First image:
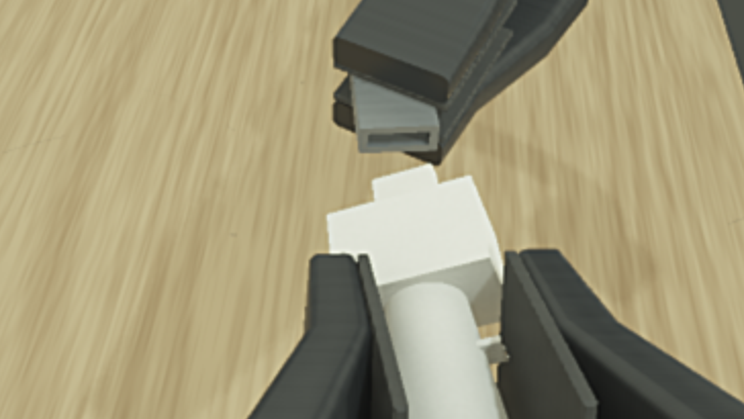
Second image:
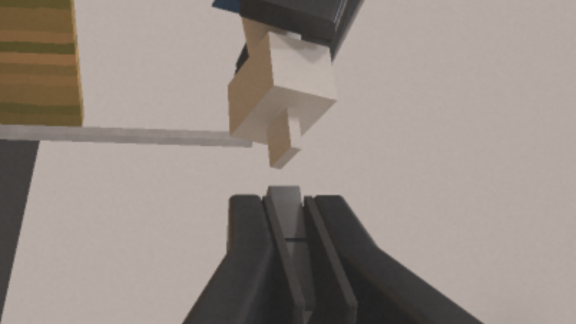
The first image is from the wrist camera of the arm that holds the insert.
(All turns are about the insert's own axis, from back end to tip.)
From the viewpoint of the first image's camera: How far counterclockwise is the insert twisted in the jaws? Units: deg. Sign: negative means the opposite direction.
22
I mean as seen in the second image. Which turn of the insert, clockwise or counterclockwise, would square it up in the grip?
counterclockwise
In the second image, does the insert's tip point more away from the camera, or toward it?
toward
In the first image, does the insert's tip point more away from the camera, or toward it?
away
